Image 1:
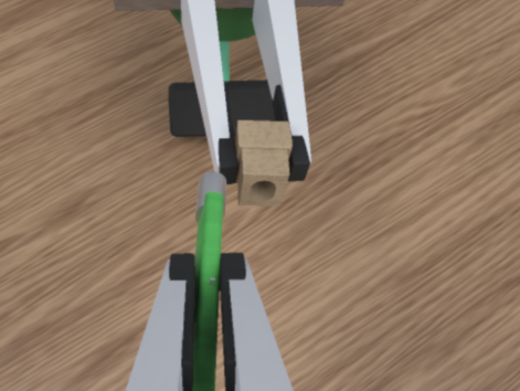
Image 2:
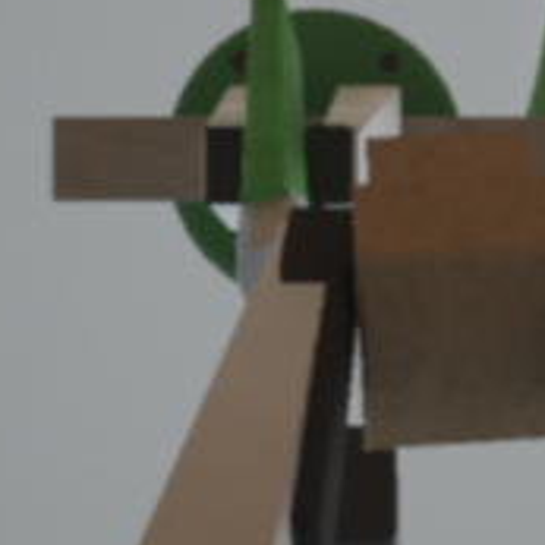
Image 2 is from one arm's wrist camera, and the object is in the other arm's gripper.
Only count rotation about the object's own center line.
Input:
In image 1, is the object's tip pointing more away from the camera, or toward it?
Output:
Away

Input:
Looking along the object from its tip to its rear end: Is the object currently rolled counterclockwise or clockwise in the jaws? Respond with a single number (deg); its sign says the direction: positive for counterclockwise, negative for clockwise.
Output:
12

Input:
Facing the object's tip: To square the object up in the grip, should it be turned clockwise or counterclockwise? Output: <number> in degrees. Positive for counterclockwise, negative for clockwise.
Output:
-12
